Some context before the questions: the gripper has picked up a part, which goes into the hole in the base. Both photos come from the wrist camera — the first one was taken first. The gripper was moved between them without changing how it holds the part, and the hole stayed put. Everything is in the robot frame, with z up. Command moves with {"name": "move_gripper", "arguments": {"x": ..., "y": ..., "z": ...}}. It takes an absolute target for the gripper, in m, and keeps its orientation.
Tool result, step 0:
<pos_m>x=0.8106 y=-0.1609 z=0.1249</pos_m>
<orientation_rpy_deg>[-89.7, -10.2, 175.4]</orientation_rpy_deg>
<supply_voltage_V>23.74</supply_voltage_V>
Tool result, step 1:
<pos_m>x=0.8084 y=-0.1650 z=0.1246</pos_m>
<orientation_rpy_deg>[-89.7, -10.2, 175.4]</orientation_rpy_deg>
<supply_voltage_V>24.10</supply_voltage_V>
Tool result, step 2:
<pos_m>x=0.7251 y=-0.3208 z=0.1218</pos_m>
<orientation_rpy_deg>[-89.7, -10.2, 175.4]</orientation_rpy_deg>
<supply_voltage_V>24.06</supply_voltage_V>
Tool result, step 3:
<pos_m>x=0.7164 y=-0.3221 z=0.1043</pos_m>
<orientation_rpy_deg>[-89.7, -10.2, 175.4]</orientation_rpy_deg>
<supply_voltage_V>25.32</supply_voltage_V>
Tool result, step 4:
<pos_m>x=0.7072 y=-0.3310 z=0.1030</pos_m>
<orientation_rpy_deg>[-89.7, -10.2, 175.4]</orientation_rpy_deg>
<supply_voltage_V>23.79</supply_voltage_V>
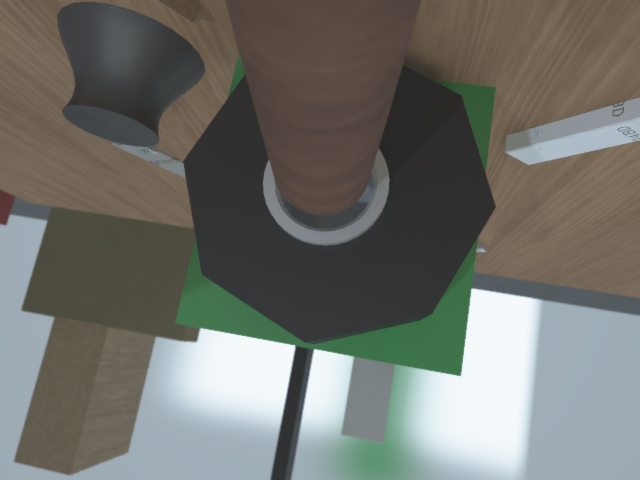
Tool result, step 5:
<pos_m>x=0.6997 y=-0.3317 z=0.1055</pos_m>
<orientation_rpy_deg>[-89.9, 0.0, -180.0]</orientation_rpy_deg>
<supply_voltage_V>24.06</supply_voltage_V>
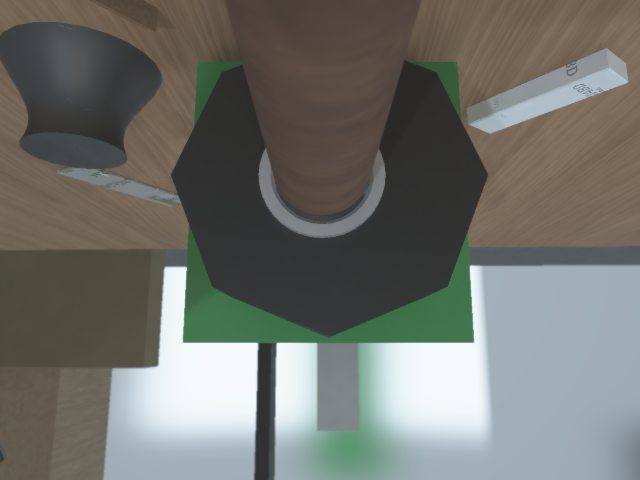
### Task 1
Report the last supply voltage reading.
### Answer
24.06 V

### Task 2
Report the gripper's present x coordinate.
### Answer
0.6997
